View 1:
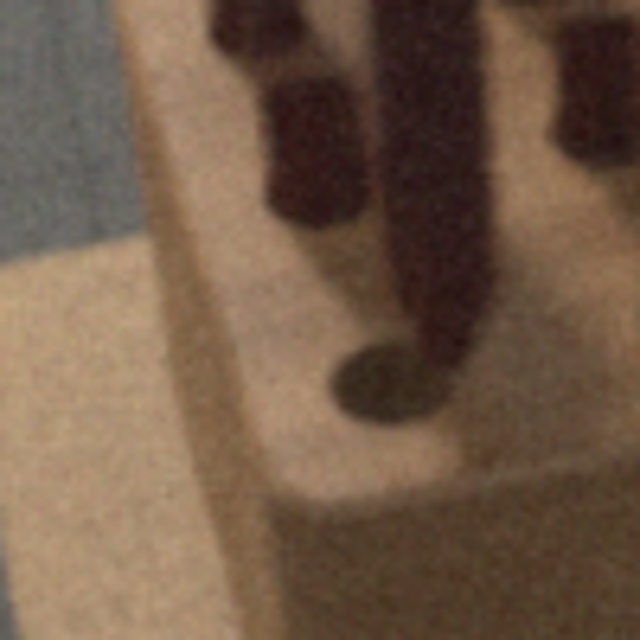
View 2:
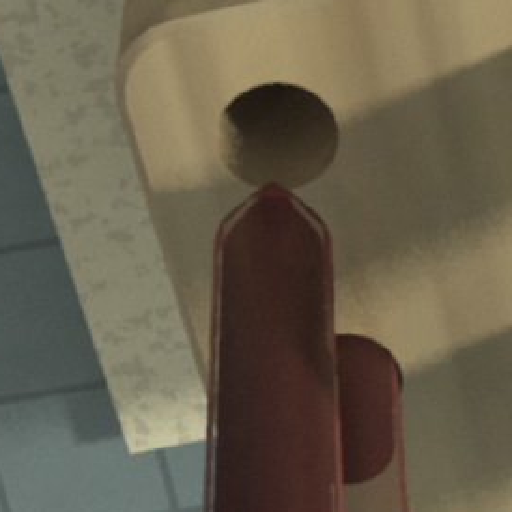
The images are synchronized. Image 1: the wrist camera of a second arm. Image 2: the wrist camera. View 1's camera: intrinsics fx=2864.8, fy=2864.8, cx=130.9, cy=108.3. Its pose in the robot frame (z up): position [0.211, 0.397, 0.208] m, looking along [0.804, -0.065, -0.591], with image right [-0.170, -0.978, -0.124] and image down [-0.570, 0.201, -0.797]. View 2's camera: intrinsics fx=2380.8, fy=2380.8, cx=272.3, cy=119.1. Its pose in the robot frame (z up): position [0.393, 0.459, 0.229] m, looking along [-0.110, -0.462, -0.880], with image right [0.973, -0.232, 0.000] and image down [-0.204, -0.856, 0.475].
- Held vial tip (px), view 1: (451, 370)
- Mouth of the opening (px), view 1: (392, 383)
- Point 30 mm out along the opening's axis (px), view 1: (362, 67)
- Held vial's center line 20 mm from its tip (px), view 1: (434, 163)
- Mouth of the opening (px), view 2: (277, 137)
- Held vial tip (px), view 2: (272, 193)
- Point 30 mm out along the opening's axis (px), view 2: (278, 342)
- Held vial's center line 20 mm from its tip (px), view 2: (272, 329)
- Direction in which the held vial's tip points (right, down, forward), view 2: [0.00, -0.48, 0.88]
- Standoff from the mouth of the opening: 1 mm
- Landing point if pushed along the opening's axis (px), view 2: (272, 185)
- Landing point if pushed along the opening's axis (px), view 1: (452, 383)
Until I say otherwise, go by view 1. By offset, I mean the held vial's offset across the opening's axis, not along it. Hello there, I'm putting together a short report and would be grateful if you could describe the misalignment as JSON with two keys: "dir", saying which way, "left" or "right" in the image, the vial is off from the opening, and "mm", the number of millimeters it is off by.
{"dir": "right", "mm": 4}
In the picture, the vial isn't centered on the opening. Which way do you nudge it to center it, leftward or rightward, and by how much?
Leftward, 4 mm
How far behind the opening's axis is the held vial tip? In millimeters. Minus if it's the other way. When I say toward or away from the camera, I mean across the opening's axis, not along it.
-1
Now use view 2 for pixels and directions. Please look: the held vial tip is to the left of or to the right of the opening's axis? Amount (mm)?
0 mm
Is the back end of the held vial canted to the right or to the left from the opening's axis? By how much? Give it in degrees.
0°
